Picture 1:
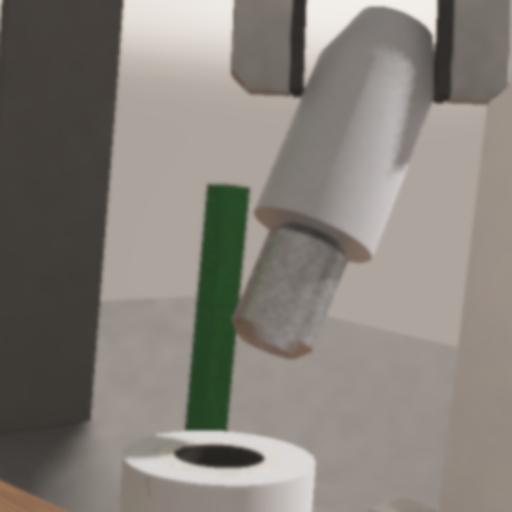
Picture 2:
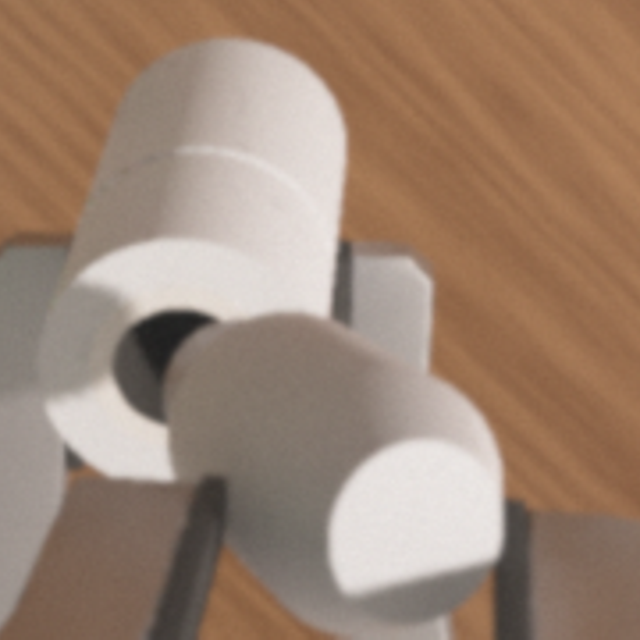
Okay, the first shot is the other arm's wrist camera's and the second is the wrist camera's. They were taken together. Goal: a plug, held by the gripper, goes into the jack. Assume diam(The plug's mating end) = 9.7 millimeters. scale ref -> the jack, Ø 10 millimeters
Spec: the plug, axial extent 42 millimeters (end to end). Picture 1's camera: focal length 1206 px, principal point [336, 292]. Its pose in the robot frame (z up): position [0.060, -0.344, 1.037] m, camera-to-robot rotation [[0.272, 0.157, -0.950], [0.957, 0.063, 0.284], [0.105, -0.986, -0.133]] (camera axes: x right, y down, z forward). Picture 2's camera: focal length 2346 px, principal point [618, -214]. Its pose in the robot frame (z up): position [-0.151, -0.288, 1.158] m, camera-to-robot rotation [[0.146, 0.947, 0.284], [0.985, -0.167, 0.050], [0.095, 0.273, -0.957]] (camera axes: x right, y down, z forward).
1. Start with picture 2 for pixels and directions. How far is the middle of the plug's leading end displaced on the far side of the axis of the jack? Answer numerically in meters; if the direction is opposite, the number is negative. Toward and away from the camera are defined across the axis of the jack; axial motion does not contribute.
-0.0058
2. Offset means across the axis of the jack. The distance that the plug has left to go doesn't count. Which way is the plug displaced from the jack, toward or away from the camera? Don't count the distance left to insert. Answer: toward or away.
toward
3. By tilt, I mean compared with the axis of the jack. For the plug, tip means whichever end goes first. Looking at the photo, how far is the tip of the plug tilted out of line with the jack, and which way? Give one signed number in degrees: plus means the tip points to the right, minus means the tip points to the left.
-15°
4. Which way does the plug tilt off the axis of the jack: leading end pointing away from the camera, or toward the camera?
Away
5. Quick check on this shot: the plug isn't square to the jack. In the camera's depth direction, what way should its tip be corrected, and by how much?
Toward the camera, 22°
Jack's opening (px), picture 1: [219, 456]
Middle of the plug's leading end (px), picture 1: [267, 347]
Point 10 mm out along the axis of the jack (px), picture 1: [225, 366]
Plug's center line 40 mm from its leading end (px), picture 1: [391, 39]
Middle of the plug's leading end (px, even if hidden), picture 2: [229, 386]
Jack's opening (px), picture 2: [180, 368]
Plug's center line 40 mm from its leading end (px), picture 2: [407, 524]
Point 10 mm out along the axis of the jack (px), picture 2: [164, 440]
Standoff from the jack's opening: 0.0114 m
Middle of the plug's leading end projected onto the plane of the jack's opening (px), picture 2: [242, 306]
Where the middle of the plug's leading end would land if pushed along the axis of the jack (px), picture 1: [260, 446]
